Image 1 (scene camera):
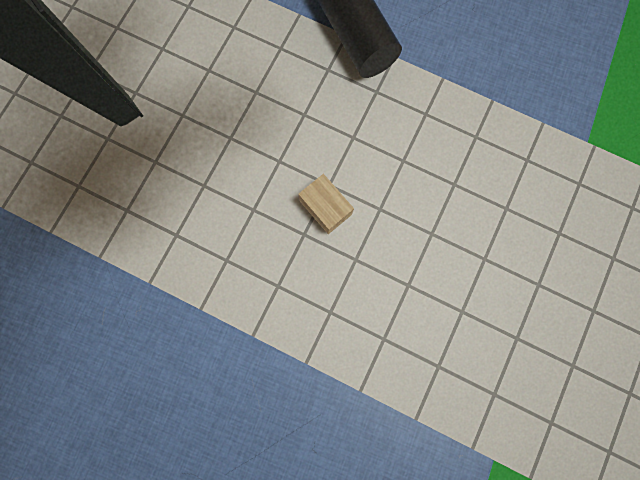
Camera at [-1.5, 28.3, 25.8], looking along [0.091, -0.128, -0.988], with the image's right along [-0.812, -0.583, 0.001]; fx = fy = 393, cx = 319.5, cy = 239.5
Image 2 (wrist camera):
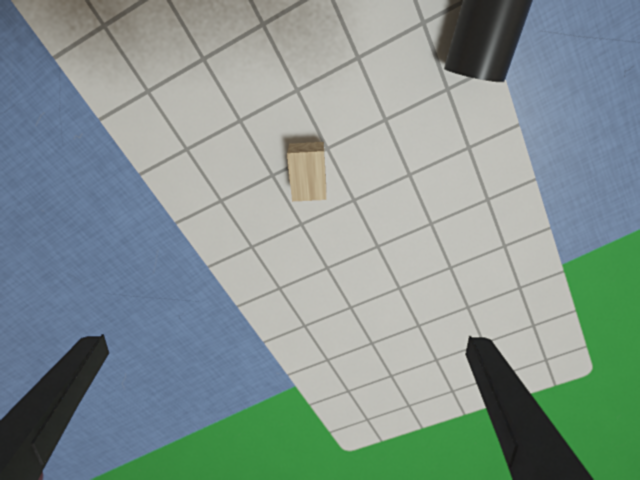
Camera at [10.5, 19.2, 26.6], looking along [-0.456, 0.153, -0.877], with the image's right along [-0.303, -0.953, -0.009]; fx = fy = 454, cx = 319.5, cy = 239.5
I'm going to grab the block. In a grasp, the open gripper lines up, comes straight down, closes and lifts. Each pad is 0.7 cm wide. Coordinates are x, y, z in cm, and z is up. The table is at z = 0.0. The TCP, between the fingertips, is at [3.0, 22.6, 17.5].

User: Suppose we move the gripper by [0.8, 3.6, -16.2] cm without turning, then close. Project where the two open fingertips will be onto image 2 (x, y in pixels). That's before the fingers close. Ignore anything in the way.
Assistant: [162, 158] and [325, 157]

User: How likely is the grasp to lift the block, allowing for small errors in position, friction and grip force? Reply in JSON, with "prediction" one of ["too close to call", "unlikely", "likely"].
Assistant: {"prediction": "unlikely"}

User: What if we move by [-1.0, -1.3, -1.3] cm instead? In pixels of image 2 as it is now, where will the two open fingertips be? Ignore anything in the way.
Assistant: [181, 327] and [502, 328]

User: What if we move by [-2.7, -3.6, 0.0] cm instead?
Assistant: [269, 386] and [610, 387]

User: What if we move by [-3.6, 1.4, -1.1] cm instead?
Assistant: [140, 411] and [431, 412]

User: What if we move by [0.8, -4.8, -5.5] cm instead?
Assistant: [283, 187] and [558, 187]

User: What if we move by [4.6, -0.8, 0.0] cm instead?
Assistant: [28, 177] and [469, 177]

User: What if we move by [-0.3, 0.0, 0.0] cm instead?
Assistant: [112, 351] and [468, 352]

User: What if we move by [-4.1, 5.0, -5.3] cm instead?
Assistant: [104, 356] and [328, 357]
